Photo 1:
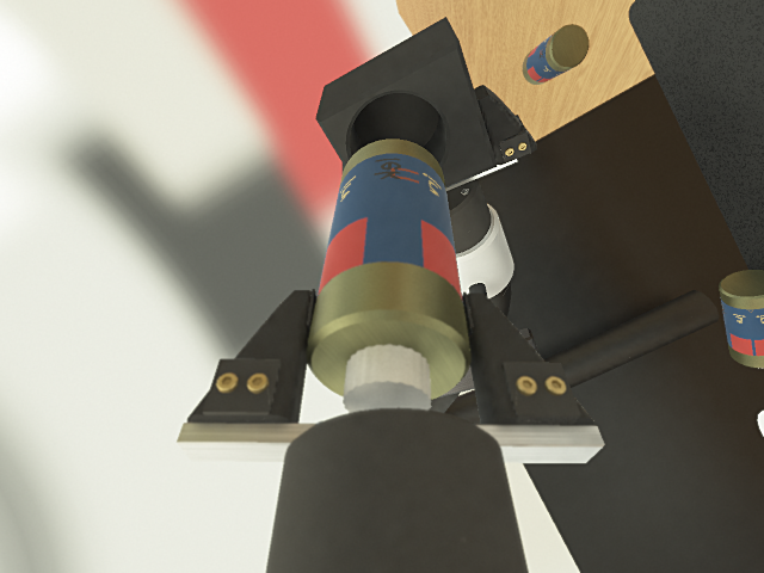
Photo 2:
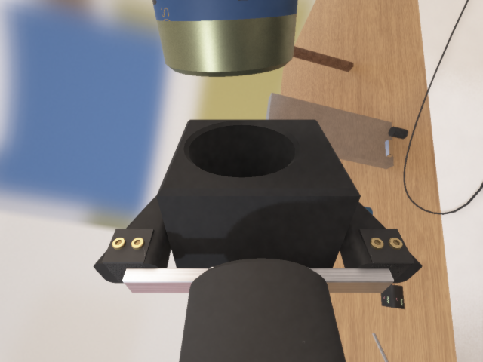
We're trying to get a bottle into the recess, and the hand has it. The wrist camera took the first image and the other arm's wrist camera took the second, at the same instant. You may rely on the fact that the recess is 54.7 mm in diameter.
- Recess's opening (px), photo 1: (398, 146)
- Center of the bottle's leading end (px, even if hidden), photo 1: (392, 187)
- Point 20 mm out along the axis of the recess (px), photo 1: (399, 163)
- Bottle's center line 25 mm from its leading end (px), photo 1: (391, 216)
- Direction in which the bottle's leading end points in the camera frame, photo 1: [0.03, -0.72, 0.69]
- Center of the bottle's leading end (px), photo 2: (229, 62)
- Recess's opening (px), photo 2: (241, 143)
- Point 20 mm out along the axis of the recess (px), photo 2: (241, 105)
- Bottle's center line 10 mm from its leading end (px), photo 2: (227, 34)
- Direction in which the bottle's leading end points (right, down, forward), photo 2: [0.04, 0.80, 0.60]
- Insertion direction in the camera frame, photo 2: [0.00, 0.79, 0.62]
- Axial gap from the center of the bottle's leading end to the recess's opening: 38.3 mm
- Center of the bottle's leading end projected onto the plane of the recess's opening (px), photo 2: (231, 144)
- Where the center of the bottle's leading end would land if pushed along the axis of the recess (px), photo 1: (390, 151)
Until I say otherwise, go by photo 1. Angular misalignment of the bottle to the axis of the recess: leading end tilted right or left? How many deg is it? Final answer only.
2 deg right
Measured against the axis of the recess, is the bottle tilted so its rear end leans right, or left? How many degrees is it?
2 deg left
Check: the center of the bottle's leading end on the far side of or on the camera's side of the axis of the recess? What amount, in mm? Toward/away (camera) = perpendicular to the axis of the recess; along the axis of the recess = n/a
2.9 mm to the far side
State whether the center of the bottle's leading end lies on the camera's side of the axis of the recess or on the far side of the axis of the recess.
Far side
